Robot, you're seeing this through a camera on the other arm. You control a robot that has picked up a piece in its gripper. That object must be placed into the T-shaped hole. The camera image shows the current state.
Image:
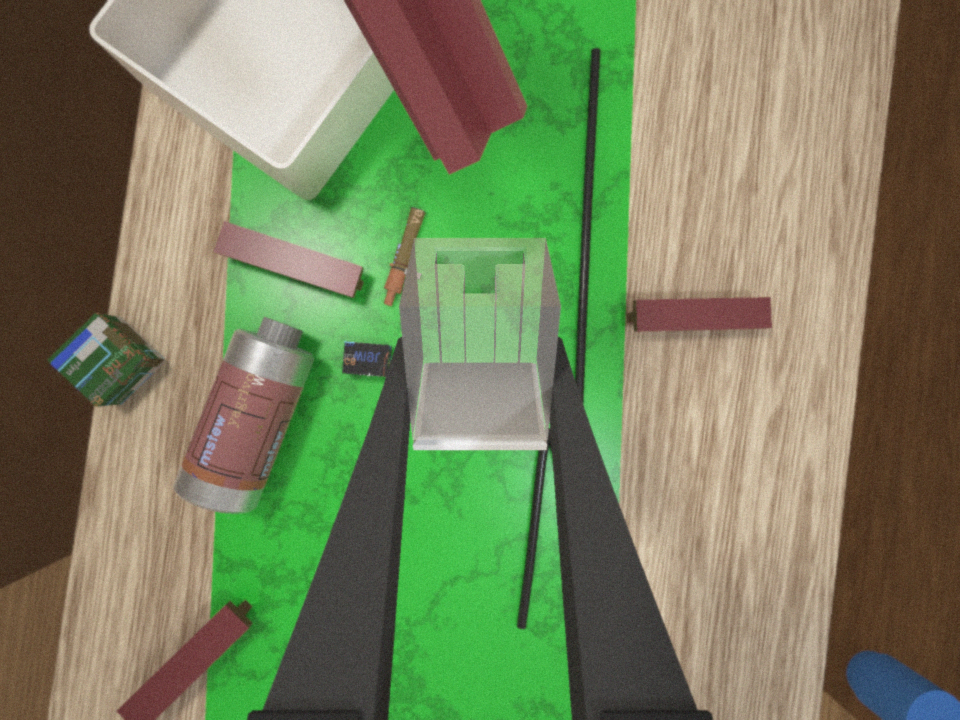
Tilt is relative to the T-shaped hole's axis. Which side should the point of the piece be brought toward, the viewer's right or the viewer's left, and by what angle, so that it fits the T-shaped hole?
The viewer's left, 27.7°

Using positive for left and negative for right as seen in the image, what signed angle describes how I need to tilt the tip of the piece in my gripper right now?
27.7°

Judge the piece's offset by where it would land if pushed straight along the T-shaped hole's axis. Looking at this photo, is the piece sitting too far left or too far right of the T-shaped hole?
It's sitting too far left.

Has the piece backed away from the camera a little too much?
No
